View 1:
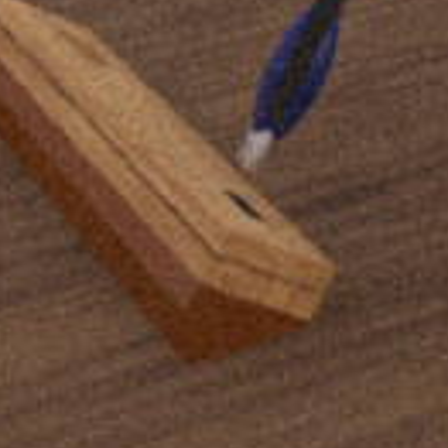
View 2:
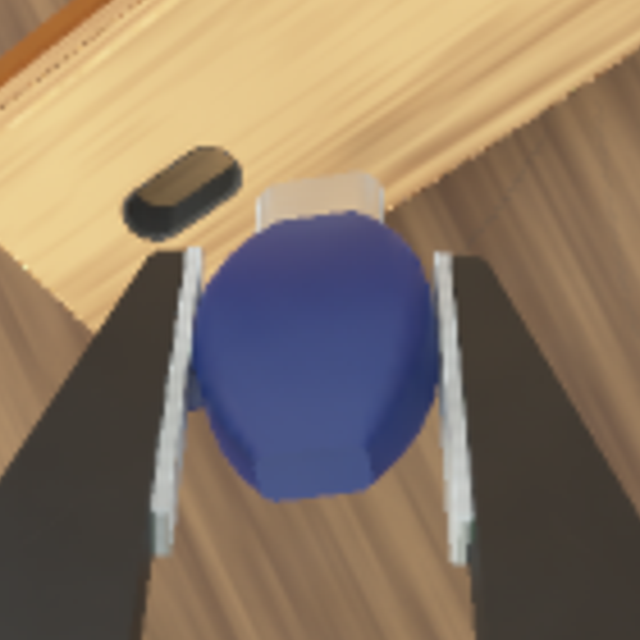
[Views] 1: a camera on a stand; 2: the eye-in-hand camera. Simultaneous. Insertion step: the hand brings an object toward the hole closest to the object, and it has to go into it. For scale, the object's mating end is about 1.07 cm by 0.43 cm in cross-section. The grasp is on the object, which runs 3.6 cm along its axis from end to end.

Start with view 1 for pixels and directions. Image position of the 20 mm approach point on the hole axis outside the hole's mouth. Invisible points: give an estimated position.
x=293, y=114
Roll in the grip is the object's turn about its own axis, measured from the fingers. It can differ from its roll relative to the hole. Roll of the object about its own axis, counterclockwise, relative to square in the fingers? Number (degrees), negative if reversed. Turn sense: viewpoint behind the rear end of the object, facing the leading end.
11
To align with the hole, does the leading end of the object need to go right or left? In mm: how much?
right, 3 mm
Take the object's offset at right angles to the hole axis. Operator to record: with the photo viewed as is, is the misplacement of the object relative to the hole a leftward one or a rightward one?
Leftward
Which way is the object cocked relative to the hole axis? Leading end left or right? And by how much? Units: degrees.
right, 1°
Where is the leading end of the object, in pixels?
x=248, y=165
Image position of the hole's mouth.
x=244, y=205
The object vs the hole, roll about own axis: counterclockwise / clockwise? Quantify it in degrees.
clockwise, 29°
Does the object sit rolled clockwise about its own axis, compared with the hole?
yes
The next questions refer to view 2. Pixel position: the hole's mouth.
x=181, y=194
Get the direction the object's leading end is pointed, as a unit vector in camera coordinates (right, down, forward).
[0.03, -0.59, 0.81]
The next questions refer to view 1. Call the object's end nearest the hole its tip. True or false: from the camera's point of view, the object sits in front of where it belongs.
False
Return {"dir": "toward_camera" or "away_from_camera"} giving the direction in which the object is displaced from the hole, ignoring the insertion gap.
{"dir": "away_from_camera"}
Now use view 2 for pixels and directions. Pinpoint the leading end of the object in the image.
x=320, y=198
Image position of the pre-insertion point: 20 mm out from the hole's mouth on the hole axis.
x=154, y=330
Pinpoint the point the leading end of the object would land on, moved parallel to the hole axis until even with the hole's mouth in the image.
x=322, y=168
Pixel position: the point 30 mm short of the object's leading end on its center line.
x=315, y=418
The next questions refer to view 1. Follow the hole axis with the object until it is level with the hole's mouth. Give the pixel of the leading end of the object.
x=236, y=186
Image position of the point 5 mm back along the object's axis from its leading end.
x=259, y=142
